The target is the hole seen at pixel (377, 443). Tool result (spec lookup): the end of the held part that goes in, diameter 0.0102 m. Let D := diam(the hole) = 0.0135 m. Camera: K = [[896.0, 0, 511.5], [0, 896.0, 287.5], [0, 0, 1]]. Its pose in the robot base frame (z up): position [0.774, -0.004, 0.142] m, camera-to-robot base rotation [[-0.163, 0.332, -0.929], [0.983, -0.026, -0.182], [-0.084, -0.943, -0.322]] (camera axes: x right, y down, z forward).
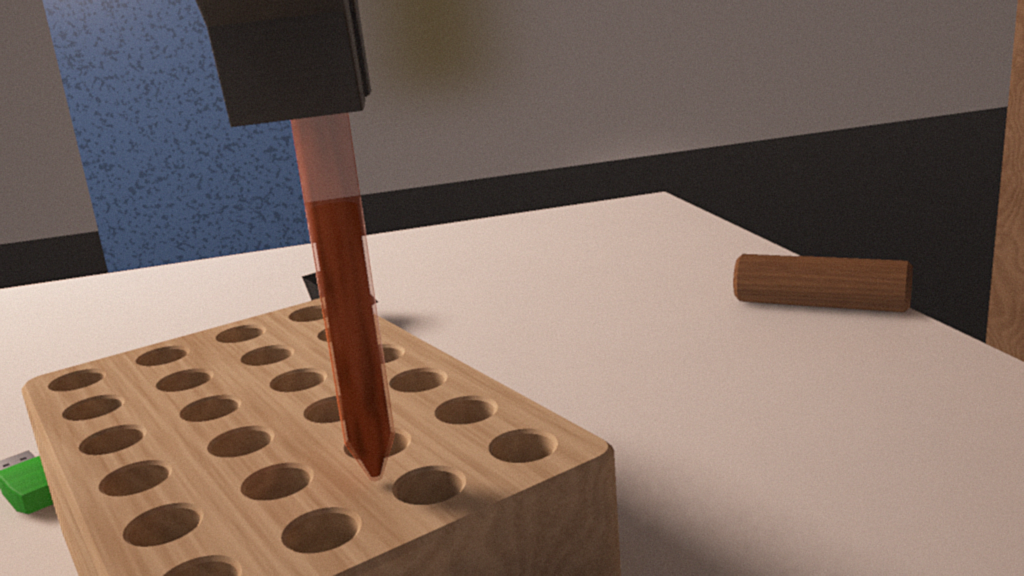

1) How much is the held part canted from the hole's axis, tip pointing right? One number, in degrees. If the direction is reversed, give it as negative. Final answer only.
0
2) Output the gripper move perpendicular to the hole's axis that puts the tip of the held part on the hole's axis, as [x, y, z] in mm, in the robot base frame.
[-16.8, -5.2, 0.0]
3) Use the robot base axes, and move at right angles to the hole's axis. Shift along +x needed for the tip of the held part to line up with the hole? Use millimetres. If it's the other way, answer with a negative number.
-16.8
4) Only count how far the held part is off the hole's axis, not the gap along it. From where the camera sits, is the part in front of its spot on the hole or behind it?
in front
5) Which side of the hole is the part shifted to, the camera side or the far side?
The camera side, 17.6 mm.
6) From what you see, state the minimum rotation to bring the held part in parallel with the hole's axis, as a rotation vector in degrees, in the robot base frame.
[0, 0, 0]
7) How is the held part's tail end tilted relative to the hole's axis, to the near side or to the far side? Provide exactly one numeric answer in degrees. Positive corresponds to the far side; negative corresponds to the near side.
+1
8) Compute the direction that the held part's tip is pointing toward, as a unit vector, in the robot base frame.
[0.01, 0.01, -1.00]
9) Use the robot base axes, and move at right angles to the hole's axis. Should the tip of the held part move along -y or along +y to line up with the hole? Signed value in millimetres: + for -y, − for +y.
+5.2
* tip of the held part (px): (376, 478)
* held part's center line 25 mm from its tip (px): (358, 365)
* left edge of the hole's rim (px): (347, 448)
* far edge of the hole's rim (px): (375, 429)
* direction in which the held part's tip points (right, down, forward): [0.09, 0.95, 0.31]
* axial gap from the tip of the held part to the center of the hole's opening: 1.4 mm
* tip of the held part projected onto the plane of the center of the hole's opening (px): (376, 483)
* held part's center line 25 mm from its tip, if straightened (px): (358, 365)
